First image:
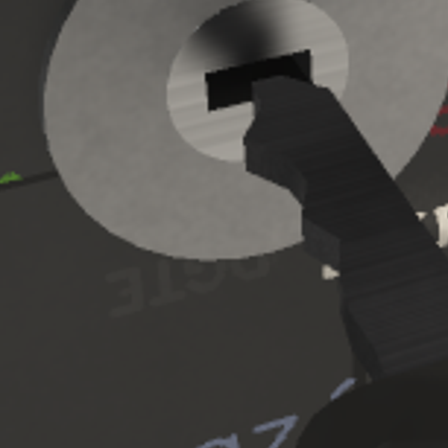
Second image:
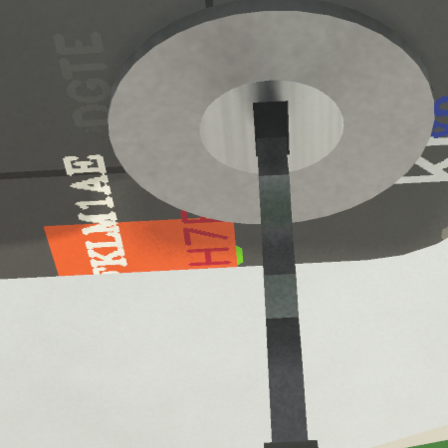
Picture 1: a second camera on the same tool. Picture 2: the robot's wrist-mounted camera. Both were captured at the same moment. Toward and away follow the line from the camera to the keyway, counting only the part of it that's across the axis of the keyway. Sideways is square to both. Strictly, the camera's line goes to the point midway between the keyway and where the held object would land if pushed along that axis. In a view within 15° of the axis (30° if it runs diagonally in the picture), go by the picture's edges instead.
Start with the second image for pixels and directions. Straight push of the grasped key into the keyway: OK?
Yes. It's lined up and straight, so push it straight in.
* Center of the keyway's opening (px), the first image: x=259, y=79
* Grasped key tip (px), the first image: x=267, y=95
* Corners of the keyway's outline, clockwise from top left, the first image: x=204, y=72, x=310, y=48, x=312, y=86, x=208, y=111
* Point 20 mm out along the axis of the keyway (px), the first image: x=362, y=243
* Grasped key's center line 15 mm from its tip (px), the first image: x=342, y=216
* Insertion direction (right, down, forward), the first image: [-0.40, -0.38, 0.83]
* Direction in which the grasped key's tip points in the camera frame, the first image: [-0.40, -0.38, 0.83]
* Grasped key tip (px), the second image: x=271, y=145
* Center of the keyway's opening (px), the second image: x=271, y=129
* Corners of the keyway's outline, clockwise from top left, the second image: x=252, y=102, x=288, y=100, x=289, y=154, x=256, y=156
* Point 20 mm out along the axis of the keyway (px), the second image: x=282, y=320
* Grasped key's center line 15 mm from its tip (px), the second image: x=280, y=287
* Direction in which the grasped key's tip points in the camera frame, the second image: [-0.04, -0.78, 0.62]
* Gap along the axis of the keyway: 0.0020 m
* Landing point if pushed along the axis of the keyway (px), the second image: x=270, y=128
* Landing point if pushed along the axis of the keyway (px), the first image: x=258, y=81
